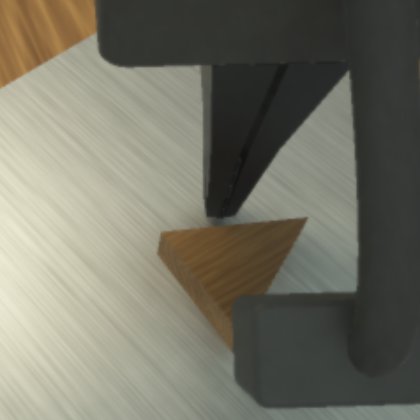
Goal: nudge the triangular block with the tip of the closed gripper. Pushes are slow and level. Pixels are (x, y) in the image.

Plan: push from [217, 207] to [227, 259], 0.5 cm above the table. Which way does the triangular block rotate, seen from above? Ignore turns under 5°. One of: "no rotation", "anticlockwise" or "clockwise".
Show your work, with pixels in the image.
In the image, it goes mostly down.
The center of mass is at [233, 269]. Projected to the push's height, it's at [231, 274].
The push's line passes through the center of mass.
Pushing down, through the center of mass, slides it with almost no turn.
Answer: no rotation
